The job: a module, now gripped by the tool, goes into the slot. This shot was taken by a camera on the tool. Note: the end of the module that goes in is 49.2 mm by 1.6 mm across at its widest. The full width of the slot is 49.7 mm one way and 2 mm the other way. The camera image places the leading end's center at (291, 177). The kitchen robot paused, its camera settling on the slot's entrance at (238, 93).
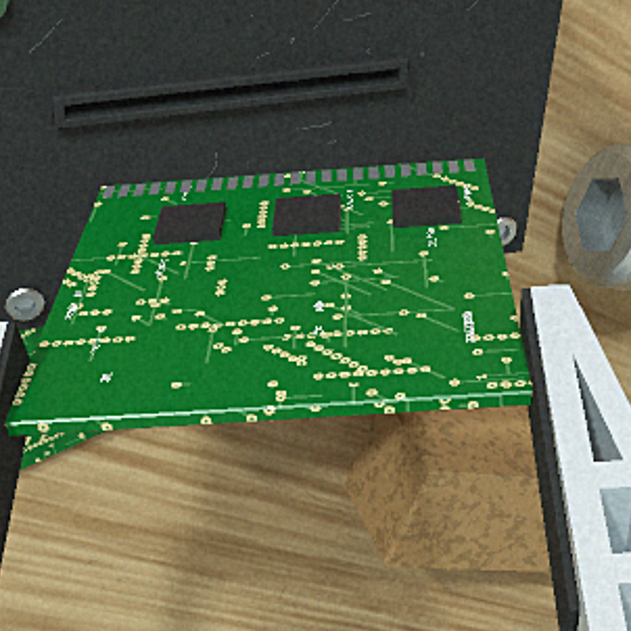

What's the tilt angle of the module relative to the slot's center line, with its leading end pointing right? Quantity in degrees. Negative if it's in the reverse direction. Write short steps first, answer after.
Leading end at (291, 177)
50 mm back along its center line: (268, 390)
If it were straight, that would be at (444, 417)
The difference has a component of 169.3 px left
At about 9.87 px/mm, that's 169.3 / 9.87 = 17.2 mm
Its tail end leans asin(17.2 / 50) = 20° that way, so its leading end points right
Final answer: 20
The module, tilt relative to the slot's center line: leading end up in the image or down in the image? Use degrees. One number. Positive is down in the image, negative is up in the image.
6
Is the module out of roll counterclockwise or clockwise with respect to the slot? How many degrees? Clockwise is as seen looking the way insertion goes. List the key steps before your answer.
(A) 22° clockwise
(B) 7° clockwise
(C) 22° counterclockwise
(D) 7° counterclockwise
Across its leading end, its midline runs from (107, 191) to (479, 163)
Matched to the slot, that would run from (104, 171) to (479, 183)
So it's rolled about 7° counterclockwise
Final answer: D
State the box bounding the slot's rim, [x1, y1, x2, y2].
[65, 69, 399, 119]
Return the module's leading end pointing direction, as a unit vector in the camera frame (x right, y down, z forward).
[0.03, -0.54, 0.84]
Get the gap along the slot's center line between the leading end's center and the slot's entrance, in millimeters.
25.2 mm
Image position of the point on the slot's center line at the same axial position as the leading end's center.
(292, 177)
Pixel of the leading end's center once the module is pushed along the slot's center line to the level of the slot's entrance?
(238, 93)
